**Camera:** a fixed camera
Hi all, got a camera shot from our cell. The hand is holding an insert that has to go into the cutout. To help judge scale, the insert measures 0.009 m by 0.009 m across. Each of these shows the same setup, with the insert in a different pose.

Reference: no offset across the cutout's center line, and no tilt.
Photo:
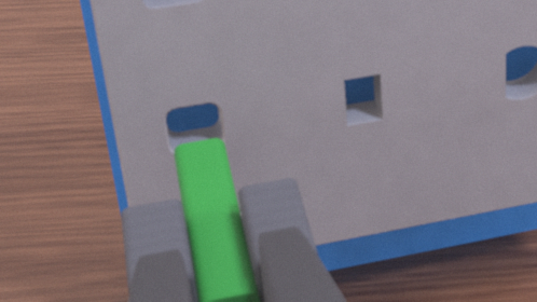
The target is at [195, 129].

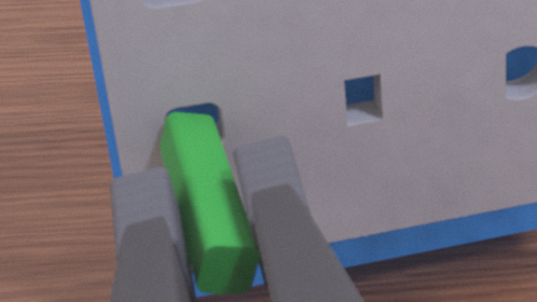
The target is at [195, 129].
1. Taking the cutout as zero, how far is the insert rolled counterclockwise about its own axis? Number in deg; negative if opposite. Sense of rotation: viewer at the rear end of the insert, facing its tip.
-18.9
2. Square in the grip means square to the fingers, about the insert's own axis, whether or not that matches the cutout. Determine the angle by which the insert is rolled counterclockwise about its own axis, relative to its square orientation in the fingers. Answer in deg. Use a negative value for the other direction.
-24.4
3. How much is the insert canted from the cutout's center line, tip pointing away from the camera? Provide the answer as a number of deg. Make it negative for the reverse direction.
2.3
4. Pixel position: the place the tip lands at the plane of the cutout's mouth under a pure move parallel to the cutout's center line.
[186, 130]
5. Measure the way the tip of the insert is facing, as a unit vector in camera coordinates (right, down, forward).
[-0.34, -0.44, 0.83]
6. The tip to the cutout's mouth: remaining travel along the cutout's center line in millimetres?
1 mm

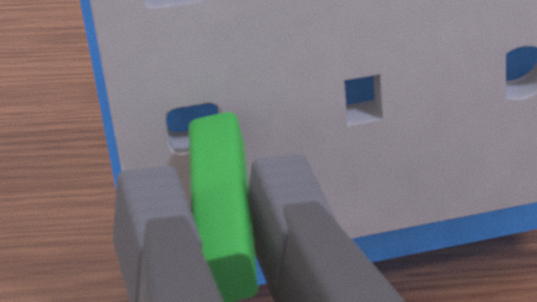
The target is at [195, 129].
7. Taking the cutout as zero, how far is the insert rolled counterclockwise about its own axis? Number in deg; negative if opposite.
6.7
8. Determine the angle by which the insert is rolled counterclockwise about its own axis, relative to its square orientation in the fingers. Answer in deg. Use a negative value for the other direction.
17.4
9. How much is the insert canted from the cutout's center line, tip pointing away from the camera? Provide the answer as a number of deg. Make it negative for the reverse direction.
2.4
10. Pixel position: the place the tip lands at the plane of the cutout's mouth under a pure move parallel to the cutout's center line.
[214, 126]
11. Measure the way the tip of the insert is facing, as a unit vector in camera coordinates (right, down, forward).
[-0.20, -0.46, 0.86]
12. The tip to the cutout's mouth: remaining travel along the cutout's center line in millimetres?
3 mm

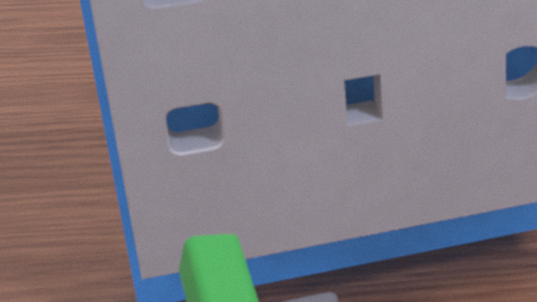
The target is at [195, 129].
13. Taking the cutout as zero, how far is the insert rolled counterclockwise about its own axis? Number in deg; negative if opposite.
-14.5
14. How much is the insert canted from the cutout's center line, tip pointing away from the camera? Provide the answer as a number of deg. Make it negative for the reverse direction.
-7.5
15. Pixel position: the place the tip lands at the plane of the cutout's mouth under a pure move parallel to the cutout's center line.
[186, 131]
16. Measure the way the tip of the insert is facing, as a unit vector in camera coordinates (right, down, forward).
[-0.35, -0.58, 0.74]
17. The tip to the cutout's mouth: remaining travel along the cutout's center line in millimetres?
36 mm

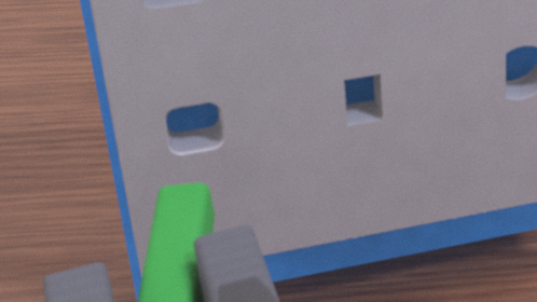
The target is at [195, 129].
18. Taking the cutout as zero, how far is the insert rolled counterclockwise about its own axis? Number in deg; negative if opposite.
2.8
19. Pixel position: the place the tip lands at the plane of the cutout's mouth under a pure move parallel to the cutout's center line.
[177, 148]
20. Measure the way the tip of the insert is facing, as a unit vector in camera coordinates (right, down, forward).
[-0.09, -0.51, 0.86]
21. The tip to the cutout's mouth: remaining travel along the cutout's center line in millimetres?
18 mm

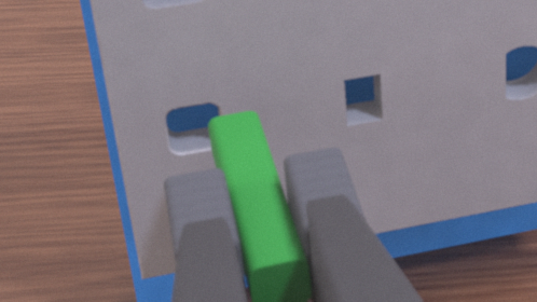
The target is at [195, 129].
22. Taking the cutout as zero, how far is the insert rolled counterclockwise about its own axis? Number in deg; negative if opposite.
0.0
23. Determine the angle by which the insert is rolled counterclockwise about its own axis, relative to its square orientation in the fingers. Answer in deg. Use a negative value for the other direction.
0.0
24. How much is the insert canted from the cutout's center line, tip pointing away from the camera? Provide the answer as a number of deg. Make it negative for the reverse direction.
-0.2
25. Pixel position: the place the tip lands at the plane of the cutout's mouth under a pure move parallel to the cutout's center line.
[227, 103]
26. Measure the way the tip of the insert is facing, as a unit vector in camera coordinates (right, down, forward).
[-0.31, -0.48, 0.82]
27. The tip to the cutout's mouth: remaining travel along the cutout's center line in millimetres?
10 mm

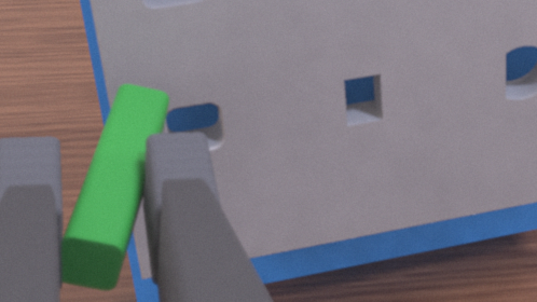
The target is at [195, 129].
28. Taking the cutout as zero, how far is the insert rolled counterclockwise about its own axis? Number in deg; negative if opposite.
-16.8
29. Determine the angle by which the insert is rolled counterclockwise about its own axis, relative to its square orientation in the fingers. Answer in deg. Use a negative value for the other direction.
-6.7
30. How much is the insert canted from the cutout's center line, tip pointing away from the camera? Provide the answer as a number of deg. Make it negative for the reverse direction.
1.1
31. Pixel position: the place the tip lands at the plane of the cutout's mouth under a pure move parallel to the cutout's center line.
[138, 89]
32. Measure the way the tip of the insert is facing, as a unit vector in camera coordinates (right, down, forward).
[-0.04, -0.49, 0.87]
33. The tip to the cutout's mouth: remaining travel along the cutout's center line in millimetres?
6 mm

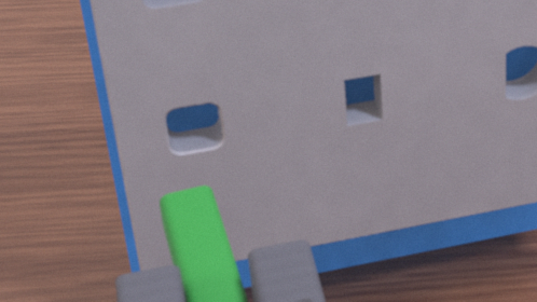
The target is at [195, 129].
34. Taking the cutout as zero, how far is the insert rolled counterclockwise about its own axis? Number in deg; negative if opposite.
0.0
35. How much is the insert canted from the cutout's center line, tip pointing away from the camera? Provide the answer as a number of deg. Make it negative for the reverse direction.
-5.4
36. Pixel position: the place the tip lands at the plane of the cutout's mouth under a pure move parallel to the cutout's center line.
[174, 131]
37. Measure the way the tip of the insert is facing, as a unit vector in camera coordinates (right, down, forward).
[-0.35, -0.55, 0.76]
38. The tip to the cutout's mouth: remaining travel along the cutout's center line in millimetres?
24 mm
